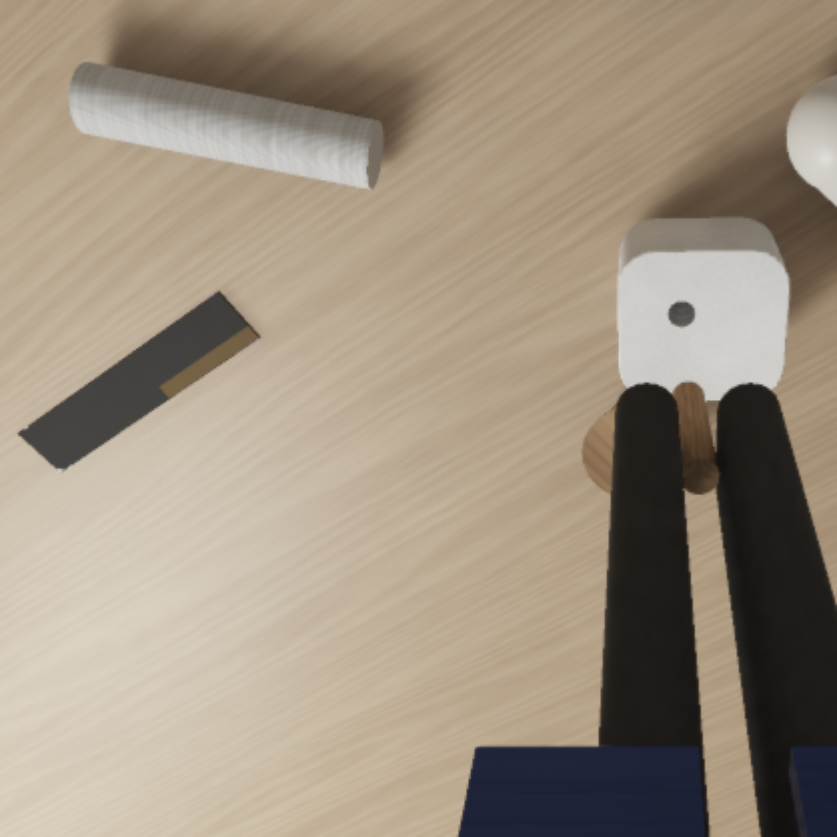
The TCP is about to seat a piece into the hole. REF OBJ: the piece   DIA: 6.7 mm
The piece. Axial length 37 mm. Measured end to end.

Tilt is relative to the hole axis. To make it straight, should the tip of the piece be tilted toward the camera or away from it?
The tip should be tilted 6° toward the camera.
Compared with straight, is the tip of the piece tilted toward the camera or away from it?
The tip is tilted 6° away from the camera.
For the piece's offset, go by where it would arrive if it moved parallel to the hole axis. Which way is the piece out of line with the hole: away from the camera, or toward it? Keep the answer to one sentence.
It is out of line toward the camera.
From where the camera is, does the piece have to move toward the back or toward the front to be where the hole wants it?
back
